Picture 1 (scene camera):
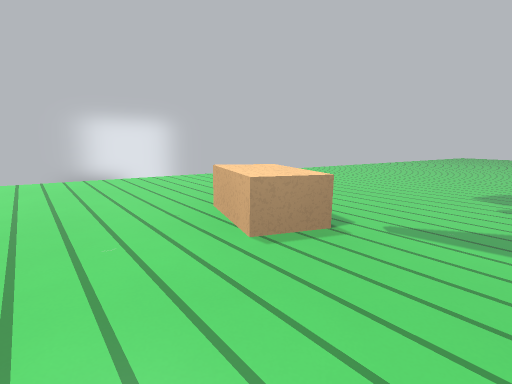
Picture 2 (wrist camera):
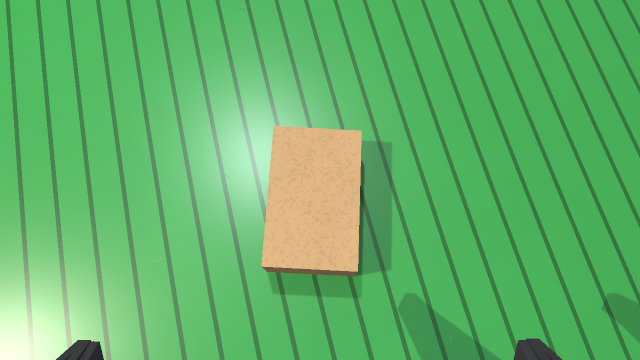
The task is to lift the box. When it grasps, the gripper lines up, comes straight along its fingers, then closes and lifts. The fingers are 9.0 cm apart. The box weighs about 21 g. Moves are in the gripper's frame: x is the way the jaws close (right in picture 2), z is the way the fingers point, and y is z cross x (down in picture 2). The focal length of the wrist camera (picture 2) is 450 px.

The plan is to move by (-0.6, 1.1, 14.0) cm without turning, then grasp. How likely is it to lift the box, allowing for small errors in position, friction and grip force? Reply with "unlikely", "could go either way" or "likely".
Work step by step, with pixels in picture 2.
Open fingertips: (211, 164) and (386, 165)
Their height above the table: 1.4 cm
Way in: clear.
The fingers overlap it by 2.0 cm from their tips.
Width at the pads: 4.4 cm
Once gripped, the pads press on it head-on.
Weight: about 21 g
Center of mass: (313, 202)
The pads can hold that.
Answer: likely

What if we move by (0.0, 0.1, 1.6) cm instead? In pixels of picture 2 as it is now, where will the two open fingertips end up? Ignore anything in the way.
(131, 308) and (487, 307)

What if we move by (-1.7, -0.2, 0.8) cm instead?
(45, 322) and (430, 321)

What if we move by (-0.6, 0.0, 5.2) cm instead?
(152, 234) and (430, 234)
